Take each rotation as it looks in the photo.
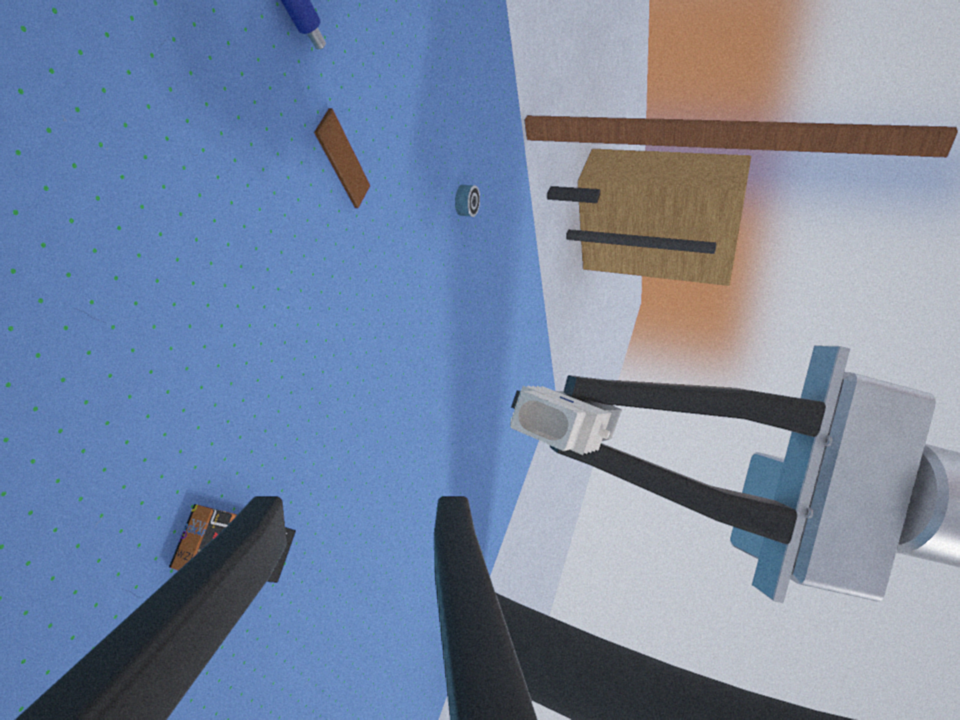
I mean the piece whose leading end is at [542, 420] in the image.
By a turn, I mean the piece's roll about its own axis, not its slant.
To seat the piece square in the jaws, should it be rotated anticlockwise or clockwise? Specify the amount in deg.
anticlockwise, 6.0 degrees
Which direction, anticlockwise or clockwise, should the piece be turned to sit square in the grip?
anticlockwise
